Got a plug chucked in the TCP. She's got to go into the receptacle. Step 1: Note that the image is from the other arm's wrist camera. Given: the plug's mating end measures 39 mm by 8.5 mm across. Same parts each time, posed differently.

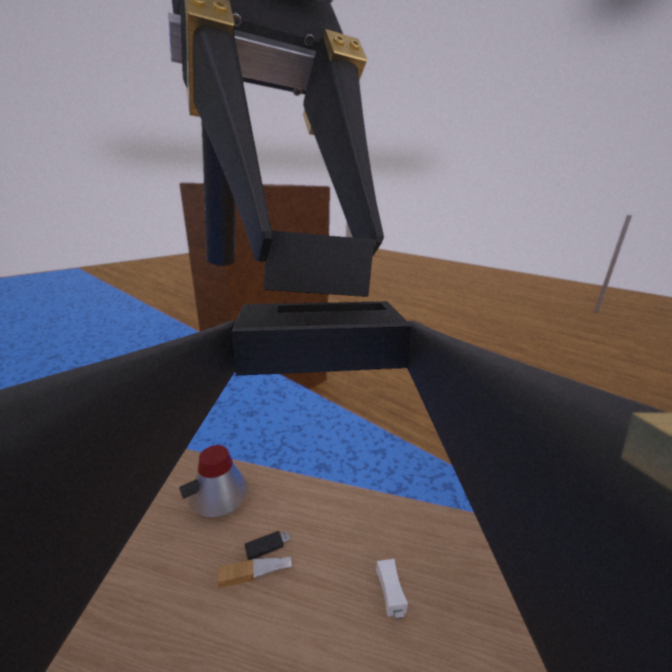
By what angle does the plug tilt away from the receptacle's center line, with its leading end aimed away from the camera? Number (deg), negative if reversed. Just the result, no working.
-7
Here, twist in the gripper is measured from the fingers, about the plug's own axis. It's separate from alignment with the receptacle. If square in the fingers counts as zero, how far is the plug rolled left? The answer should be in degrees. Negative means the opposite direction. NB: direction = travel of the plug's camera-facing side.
18
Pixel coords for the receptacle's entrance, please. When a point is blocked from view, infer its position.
(331, 307)
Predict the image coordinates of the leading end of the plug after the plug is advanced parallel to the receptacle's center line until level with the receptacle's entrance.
(316, 302)
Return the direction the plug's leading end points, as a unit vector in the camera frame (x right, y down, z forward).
[-0.08, 0.97, 0.24]

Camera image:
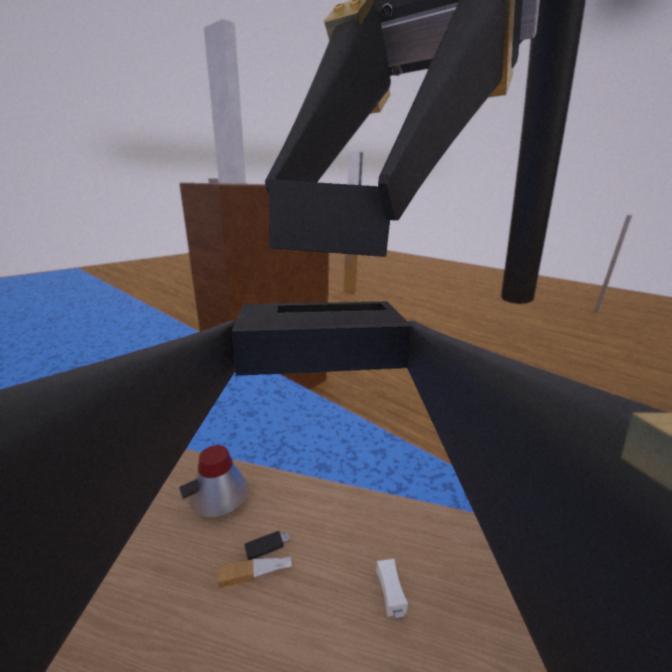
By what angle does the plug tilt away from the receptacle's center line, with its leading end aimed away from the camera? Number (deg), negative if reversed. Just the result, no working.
1
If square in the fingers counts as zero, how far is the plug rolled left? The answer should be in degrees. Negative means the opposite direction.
-25
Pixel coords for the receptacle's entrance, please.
(331, 307)
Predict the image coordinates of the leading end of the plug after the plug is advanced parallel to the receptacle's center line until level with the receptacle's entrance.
(328, 309)
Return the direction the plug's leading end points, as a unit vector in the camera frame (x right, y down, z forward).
[-0.06, 0.93, 0.37]

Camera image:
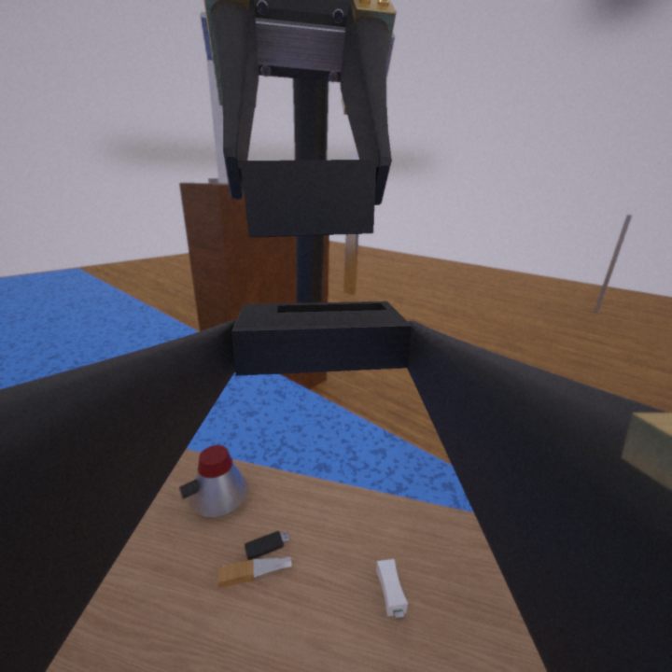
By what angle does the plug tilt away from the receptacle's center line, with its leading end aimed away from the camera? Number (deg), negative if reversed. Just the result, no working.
5
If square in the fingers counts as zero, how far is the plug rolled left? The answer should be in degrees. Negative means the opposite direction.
0
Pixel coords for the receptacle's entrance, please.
(331, 307)
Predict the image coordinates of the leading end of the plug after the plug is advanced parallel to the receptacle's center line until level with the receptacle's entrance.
(312, 313)
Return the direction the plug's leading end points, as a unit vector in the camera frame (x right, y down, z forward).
[0.01, 0.90, 0.44]

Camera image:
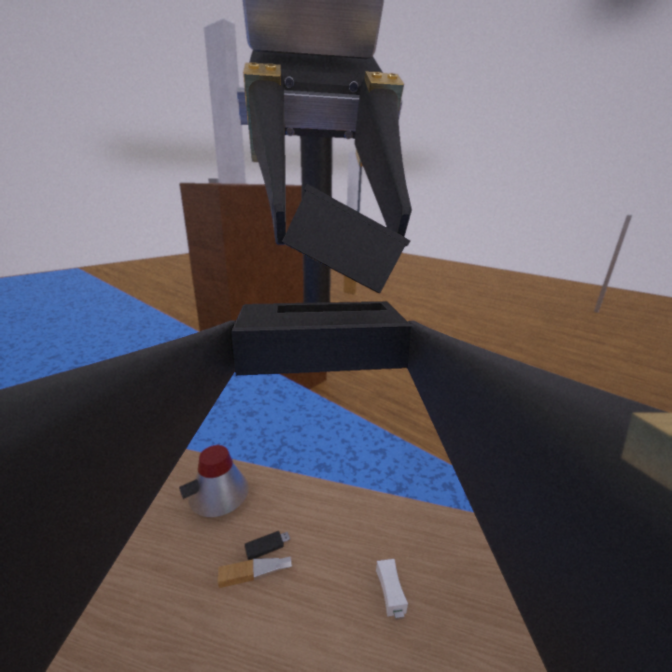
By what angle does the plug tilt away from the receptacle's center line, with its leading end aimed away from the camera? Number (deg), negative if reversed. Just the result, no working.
-11
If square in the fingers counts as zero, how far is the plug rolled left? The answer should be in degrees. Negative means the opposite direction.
7
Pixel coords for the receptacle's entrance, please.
(331, 307)
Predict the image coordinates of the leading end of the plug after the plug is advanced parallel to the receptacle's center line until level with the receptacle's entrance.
(331, 305)
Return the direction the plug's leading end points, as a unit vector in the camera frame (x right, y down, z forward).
[-0.46, 0.88, 0.14]

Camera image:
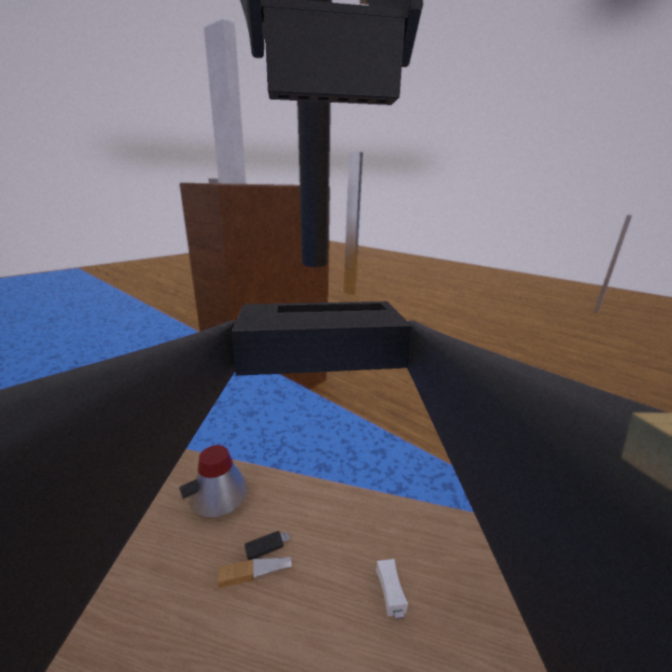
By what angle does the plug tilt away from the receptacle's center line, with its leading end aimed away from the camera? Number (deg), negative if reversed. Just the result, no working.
0
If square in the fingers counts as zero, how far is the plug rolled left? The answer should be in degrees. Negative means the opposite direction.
0
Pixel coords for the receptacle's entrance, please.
(331, 307)
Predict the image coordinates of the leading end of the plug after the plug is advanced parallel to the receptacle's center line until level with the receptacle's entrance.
(331, 307)
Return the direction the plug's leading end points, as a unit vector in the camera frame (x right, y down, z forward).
[-0.01, 0.94, 0.35]
